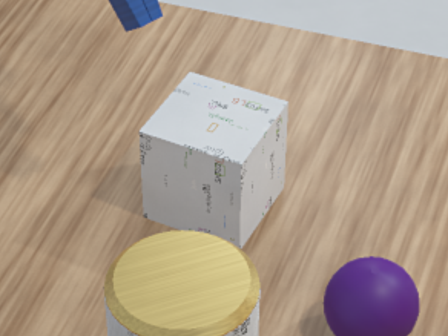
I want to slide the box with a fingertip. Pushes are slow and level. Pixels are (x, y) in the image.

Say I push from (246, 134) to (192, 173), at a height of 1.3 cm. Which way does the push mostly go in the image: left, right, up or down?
left

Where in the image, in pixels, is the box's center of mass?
(214, 160)

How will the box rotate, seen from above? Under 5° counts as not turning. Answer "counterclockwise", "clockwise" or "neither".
counterclockwise
